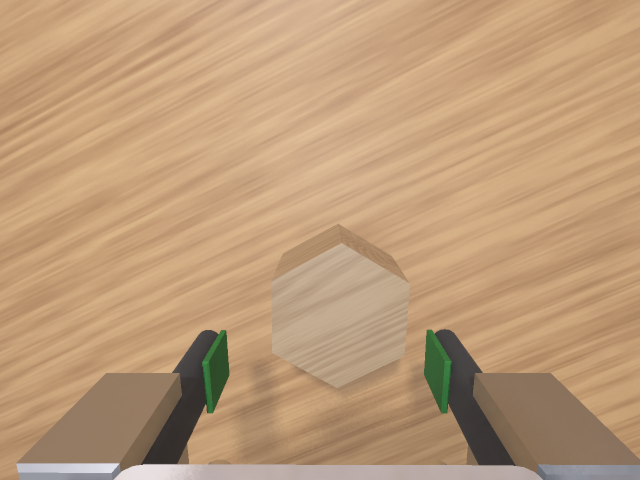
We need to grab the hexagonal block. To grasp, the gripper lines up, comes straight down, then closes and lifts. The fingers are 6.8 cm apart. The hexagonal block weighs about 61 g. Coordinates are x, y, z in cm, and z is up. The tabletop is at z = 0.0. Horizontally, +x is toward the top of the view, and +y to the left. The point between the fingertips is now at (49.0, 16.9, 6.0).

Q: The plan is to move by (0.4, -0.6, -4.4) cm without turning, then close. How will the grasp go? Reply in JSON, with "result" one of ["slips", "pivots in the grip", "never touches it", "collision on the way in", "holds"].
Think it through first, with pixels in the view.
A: Open fingertips: (265, 295) and (413, 295)
Their height above the table: 1.7 cm
Way in: clear.
The fingers overlap it by 2.4 cm from their tips.
Width at the pads: 5.3 cm
Once gripped, the pads press on it head-on.
Weight: about 61 g
Center of mass: (337, 299), 0.1 cm horizontally from the middle of where it's gripped
The pads can hold that.
Answer: {"result": "holds"}
